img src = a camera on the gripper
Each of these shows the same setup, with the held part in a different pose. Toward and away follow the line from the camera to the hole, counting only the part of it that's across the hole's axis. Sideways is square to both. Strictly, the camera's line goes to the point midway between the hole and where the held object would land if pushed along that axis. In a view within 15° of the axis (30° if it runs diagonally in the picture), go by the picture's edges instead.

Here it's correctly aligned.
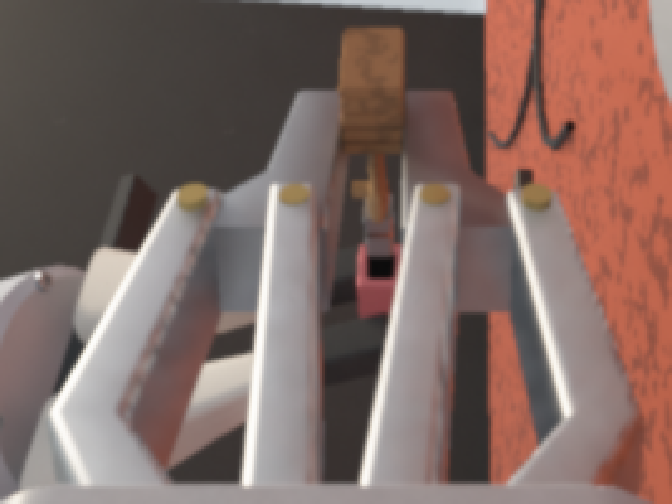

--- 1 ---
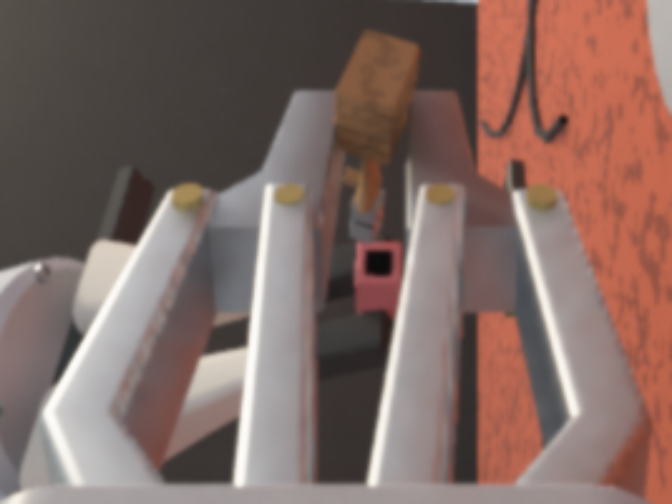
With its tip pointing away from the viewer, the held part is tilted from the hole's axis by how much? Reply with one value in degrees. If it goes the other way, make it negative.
4.7
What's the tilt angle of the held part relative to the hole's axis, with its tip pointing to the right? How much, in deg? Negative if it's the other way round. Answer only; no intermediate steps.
-3.4
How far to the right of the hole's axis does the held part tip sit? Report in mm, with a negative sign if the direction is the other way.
-2.7
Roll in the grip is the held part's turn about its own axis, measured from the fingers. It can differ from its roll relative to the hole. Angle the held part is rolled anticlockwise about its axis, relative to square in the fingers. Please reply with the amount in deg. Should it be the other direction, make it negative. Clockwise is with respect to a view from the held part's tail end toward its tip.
-18.1
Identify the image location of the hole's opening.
(378, 262)

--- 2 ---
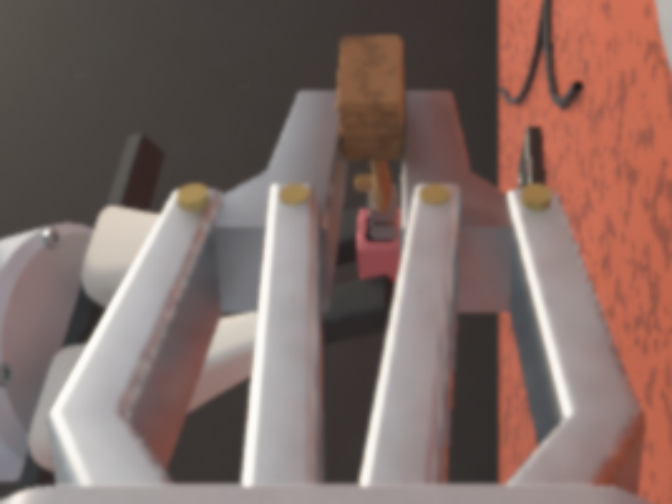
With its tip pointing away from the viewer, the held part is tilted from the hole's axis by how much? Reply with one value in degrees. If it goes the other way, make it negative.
3.3
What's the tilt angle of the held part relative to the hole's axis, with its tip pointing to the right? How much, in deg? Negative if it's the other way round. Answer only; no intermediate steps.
1.1
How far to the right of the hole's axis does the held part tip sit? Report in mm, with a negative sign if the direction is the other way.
1.1
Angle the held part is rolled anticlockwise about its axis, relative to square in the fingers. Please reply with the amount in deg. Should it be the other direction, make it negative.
0.1
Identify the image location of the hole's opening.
(380, 228)

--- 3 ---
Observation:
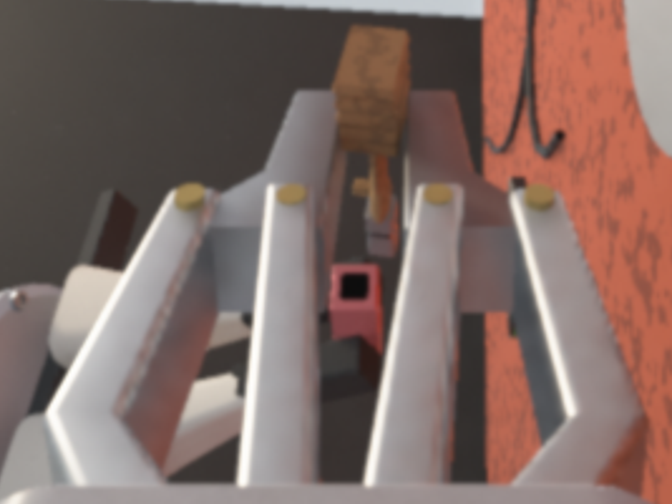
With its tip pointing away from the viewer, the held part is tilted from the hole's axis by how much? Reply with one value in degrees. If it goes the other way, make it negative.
-0.1
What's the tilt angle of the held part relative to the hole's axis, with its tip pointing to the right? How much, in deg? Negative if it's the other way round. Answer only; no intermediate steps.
0.4
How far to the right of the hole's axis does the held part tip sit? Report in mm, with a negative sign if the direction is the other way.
6.8
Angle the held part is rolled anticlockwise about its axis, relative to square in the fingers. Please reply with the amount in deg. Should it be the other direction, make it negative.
-8.9
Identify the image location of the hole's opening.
(354, 286)

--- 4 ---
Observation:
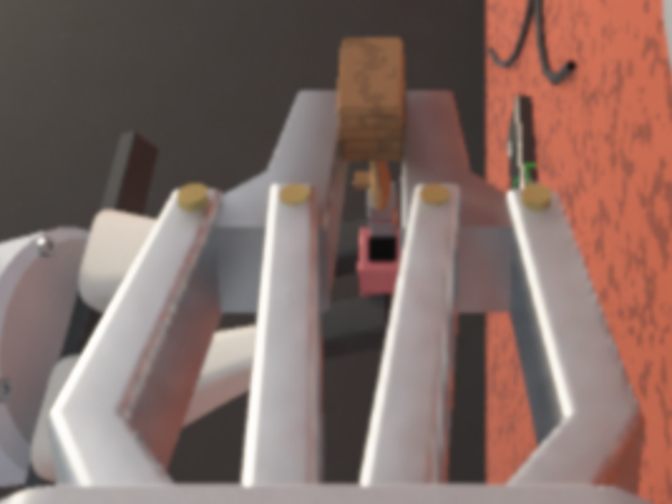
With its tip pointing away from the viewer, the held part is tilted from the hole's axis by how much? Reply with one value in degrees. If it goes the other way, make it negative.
0.6
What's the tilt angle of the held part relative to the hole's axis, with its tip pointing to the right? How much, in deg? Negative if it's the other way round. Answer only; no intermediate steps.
0.9
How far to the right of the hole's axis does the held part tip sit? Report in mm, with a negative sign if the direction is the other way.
0.6
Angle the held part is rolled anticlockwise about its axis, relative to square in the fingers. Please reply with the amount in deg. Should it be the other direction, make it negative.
-0.3
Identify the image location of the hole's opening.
(382, 248)

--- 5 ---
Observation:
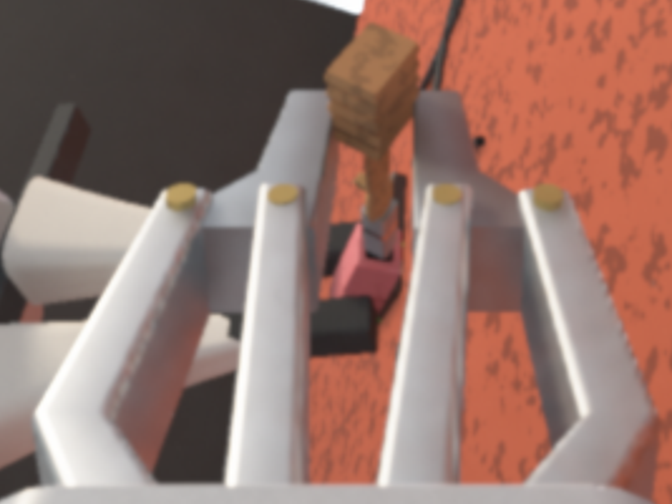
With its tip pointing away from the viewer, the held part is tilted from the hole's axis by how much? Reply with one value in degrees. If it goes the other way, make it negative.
6.7
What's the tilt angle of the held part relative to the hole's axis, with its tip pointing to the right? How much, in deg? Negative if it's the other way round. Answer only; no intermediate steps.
15.8
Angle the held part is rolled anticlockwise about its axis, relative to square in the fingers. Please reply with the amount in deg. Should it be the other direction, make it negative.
-30.4
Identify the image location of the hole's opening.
(379, 247)

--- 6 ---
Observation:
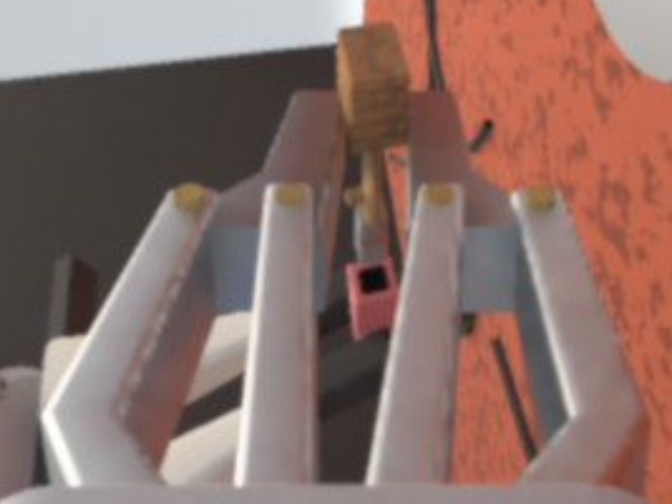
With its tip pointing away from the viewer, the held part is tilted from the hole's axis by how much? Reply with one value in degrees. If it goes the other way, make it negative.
-1.1
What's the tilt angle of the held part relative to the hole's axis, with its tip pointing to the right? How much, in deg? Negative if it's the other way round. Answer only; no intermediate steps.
-2.5
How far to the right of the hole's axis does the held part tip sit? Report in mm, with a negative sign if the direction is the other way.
0.0
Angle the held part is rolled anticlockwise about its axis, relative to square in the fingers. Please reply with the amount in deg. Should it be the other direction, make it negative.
13.6
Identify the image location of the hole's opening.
(373, 279)

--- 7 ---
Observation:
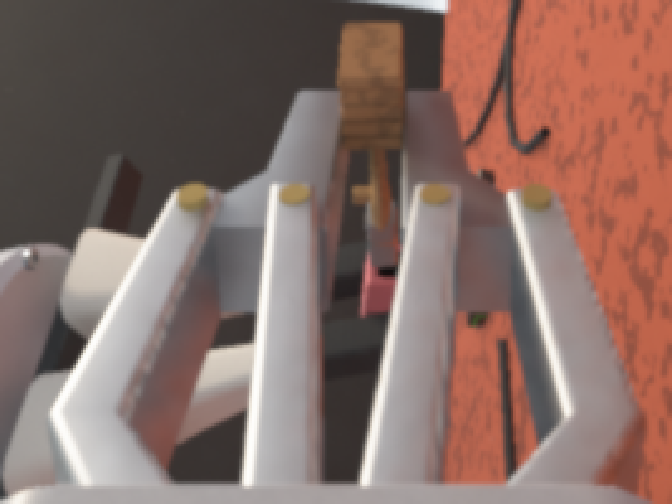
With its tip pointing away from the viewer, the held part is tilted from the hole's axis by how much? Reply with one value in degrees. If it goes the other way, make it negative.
-4.2
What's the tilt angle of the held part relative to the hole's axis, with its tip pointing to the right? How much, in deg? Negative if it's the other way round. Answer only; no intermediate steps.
7.4
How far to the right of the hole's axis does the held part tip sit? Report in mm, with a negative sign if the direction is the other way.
-1.8
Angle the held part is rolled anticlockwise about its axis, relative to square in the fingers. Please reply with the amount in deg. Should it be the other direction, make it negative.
0.2
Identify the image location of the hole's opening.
(390, 264)
